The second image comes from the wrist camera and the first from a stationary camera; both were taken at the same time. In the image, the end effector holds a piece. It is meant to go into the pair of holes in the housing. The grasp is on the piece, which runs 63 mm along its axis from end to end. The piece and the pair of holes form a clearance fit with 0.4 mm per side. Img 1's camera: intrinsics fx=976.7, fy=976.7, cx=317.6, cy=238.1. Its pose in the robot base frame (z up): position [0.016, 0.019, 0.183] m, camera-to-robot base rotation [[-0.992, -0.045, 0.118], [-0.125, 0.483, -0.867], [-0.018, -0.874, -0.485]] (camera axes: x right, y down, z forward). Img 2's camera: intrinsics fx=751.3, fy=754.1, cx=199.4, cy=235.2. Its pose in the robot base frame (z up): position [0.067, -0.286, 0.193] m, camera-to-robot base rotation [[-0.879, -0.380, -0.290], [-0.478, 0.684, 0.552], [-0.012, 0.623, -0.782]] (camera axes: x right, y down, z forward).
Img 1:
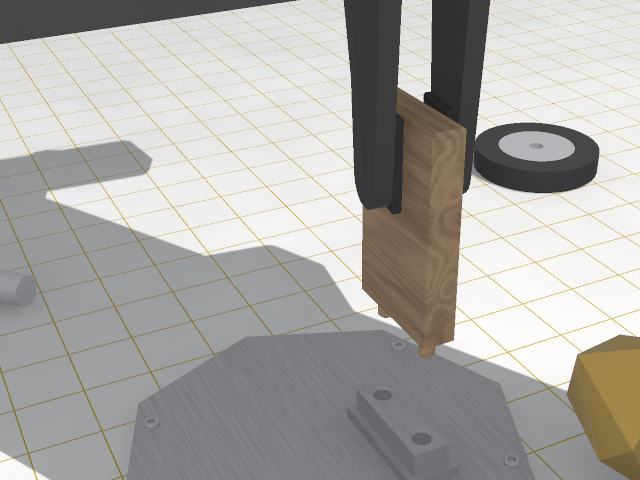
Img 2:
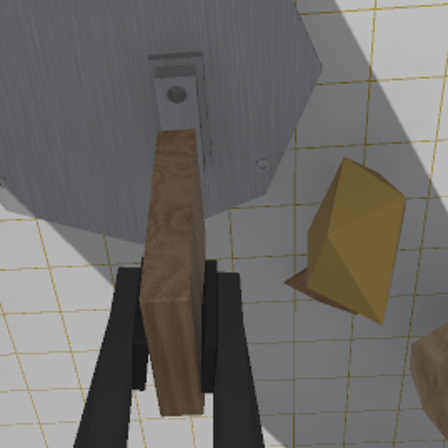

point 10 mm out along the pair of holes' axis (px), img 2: [179, 148]
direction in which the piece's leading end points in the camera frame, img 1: [0.02, 0.87, 0.48]
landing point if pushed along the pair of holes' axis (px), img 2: [186, 121]
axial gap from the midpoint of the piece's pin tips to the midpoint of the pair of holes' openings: 24 mm
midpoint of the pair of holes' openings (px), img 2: [180, 129]
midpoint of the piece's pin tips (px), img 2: [183, 171]
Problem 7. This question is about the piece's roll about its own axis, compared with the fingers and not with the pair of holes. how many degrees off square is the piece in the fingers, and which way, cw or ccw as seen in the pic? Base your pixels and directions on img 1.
8° ccw
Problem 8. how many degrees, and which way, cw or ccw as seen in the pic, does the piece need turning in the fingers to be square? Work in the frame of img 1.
8° cw
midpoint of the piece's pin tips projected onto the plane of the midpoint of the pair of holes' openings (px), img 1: [403, 408]
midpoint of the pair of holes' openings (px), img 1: [401, 414]
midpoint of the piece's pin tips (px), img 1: [405, 334]
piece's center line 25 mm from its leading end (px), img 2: [180, 234]
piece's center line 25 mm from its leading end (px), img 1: [407, 250]
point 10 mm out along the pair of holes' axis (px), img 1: [402, 385]
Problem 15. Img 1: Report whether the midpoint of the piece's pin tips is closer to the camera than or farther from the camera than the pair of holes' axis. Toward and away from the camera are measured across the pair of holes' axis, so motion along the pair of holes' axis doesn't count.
farther
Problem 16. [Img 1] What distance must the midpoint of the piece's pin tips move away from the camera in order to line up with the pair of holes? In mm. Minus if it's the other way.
-3
